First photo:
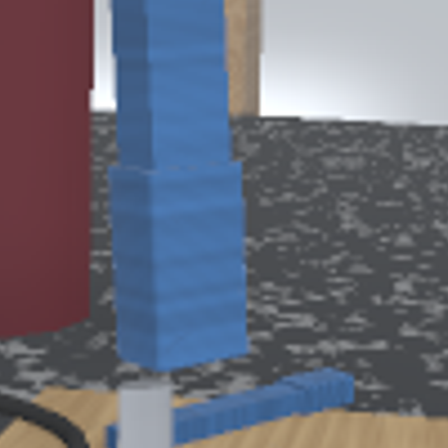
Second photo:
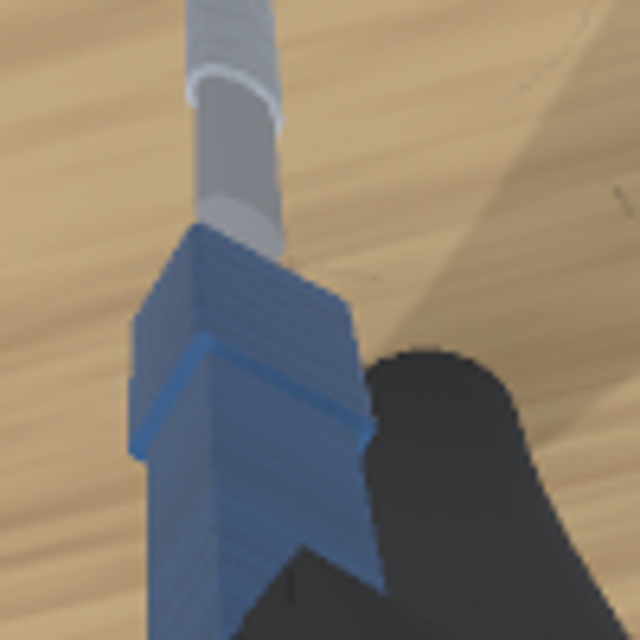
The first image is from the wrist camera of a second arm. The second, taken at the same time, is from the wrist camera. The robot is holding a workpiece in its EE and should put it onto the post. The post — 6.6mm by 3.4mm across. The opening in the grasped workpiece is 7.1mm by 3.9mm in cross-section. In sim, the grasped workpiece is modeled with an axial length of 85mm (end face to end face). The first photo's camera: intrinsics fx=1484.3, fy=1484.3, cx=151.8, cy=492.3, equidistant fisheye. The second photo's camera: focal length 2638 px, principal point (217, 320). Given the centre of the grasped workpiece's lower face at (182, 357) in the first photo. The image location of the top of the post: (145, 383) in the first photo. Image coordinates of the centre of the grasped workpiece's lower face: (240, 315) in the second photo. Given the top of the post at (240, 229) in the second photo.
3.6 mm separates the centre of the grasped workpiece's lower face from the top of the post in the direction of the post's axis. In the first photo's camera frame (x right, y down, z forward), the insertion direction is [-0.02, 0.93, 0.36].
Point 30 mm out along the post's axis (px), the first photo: (150, 108)
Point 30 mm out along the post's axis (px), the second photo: (249, 440)
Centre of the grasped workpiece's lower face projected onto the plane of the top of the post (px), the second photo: (239, 292)
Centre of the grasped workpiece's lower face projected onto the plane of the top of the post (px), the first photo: (182, 390)

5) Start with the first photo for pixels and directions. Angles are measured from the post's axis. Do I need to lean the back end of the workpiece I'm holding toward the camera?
Yes.

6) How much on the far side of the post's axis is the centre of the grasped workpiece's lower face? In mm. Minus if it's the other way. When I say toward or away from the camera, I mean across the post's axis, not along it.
-2.0

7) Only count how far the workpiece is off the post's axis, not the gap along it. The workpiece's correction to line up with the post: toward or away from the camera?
Away
